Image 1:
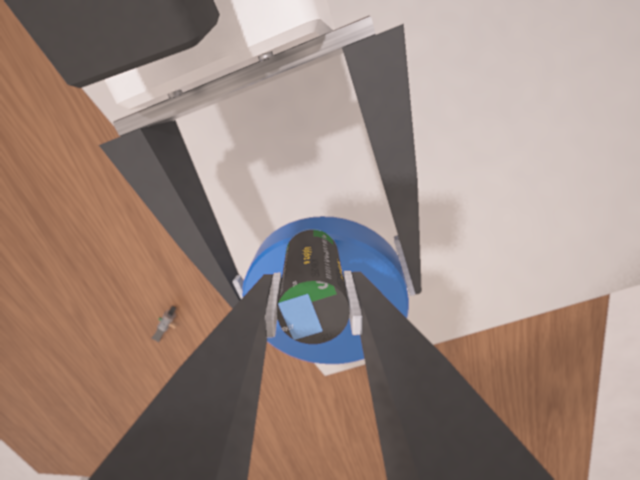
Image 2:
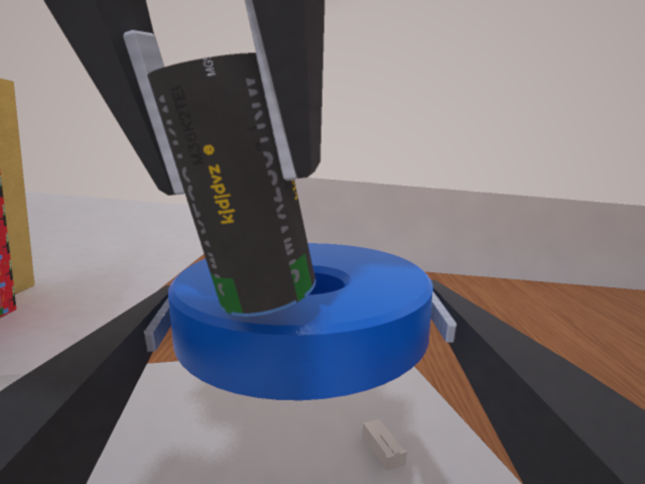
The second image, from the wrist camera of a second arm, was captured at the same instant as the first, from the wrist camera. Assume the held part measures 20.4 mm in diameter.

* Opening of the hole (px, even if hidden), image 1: [316, 297]
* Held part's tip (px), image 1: [311, 253]
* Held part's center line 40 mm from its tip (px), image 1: [313, 307]
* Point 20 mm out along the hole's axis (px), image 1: [310, 329]
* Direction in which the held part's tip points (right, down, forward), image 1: [-0.03, -0.35, 0.94]
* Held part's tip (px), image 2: [268, 289]
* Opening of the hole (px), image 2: [305, 278]
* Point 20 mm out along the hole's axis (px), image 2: [305, 207]
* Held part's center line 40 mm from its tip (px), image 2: [215, 87]
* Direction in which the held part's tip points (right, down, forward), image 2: [0.18, 0.92, 0.35]
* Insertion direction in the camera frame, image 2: [0.00, 0.97, 0.23]
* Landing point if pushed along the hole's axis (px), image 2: [269, 317]
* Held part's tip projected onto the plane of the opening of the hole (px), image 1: [314, 245]

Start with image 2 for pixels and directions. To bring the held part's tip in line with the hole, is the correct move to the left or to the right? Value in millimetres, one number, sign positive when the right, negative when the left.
9.0

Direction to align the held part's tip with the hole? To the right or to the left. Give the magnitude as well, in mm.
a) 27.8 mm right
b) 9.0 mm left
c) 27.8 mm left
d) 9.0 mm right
d

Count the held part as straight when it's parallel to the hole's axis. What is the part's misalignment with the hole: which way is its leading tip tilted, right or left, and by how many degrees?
Right, 11 degrees

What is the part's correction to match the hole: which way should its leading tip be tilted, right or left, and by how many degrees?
Left, 11 degrees

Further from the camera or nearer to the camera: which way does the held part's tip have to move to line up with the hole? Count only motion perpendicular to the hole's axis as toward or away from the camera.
Further

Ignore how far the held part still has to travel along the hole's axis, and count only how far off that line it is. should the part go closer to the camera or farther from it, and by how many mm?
farther from the camera, 25.0 mm

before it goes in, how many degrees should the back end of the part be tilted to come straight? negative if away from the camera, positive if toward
-6°

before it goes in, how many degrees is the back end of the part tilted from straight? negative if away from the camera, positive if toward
+6°

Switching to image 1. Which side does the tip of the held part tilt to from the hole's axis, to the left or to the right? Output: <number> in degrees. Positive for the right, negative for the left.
-6

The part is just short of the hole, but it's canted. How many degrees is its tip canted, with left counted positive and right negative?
+6°
